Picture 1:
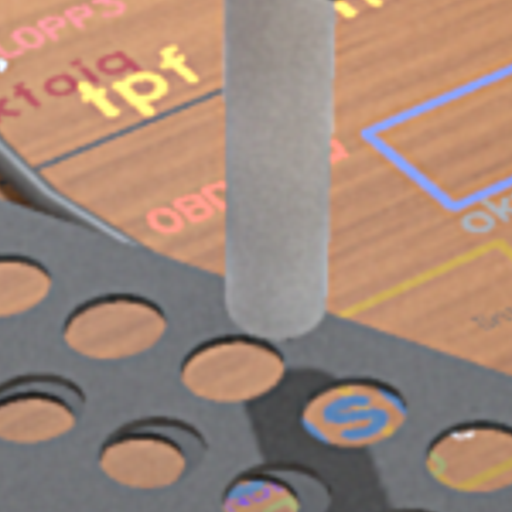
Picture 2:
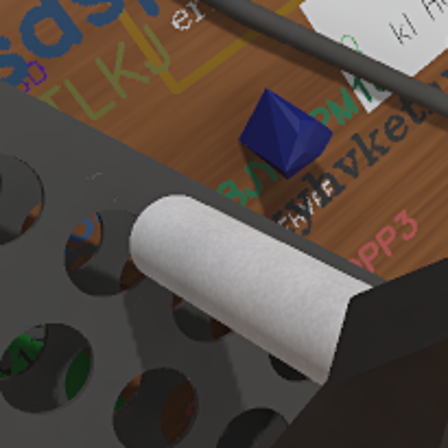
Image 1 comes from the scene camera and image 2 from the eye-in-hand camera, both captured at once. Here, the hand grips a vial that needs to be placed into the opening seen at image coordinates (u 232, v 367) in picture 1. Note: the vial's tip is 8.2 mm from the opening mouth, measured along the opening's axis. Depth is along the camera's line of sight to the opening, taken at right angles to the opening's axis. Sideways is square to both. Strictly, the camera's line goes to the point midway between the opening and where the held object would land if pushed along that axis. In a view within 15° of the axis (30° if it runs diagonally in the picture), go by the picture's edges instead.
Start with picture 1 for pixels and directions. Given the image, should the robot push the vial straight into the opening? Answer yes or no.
No. Tilt the vial's back end 4.4° left and 9.3° away from the camera, pivoting on its tip. Move the vial 7.1 mm left and 2.4 mm toward the camera. Then guide it straight in.
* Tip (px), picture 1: (276, 306)
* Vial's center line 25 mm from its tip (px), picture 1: (277, 181)
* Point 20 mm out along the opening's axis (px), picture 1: (218, 255)
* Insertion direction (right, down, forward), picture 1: [0.01, 0.71, 0.71]
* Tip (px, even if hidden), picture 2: (169, 235)
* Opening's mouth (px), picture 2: (110, 253)
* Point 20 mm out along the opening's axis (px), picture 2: (153, 270)
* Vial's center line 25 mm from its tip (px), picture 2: (245, 278)
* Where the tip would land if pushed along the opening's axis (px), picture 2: (151, 230)
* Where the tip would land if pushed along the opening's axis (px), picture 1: (281, 351)

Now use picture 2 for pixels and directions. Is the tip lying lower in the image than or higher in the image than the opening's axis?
Higher

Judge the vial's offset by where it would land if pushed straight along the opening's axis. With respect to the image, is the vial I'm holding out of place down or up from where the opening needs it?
up

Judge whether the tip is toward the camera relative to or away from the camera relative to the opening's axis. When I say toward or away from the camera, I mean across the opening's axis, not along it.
Away
